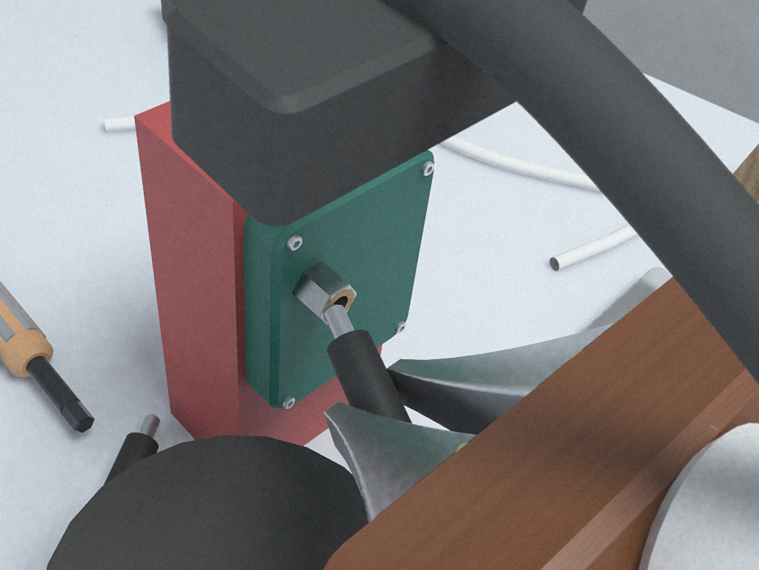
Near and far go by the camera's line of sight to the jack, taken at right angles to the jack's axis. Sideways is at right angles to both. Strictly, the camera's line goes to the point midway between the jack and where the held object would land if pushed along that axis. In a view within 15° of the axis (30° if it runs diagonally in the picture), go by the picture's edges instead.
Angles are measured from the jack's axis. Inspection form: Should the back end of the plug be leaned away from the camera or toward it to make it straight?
The back end should be leaned 3° away from the camera.
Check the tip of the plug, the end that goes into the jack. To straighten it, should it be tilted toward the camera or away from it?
Toward the camera
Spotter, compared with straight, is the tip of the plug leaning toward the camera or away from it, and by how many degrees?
Away from the camera, 3°
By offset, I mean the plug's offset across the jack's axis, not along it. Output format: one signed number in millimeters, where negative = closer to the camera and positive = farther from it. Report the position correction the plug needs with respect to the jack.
3.0
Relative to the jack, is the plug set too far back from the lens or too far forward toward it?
Too far forward toward the lens, 3.0 mm.
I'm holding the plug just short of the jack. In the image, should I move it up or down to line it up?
up
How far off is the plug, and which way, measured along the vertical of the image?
1.7 mm toward the bottom
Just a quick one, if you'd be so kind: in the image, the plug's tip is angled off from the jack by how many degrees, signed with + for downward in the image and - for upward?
-21°
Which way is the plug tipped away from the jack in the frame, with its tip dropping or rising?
rising
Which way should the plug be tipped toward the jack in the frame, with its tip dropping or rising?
dropping
